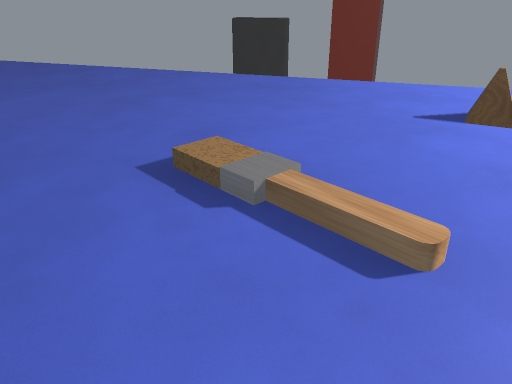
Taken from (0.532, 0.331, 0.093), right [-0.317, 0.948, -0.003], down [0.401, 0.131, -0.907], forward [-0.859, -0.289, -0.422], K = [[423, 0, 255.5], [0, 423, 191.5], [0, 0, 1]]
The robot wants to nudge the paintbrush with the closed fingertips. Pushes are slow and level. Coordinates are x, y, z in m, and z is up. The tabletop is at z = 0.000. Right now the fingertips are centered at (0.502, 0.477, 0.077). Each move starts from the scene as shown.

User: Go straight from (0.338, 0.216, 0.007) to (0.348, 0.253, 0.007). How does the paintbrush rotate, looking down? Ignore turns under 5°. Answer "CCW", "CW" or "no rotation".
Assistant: no rotation

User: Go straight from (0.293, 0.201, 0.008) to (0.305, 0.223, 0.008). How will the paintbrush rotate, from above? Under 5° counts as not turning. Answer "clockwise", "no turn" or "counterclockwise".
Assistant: no turn

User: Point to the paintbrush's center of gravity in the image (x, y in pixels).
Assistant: (275, 183)

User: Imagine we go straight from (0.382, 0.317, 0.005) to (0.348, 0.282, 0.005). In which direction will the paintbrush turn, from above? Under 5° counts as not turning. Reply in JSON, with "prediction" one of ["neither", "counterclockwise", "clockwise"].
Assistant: {"prediction": "counterclockwise"}

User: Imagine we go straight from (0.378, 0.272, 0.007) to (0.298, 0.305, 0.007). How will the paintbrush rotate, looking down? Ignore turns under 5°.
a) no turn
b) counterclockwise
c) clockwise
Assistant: b

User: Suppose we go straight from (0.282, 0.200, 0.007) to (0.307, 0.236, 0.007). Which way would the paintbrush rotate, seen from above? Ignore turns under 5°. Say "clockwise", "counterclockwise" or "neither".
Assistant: neither

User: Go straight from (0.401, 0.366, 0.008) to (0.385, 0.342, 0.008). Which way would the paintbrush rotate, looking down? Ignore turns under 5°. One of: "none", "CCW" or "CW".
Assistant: none

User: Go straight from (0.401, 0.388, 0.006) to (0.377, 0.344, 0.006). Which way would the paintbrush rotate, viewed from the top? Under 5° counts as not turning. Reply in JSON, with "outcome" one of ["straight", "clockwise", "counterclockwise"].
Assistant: {"outcome": "straight"}

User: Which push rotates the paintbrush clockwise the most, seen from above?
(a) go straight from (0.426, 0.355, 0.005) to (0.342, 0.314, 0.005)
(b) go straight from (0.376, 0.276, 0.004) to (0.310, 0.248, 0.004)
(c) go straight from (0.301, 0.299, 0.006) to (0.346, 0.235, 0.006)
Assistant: (b)
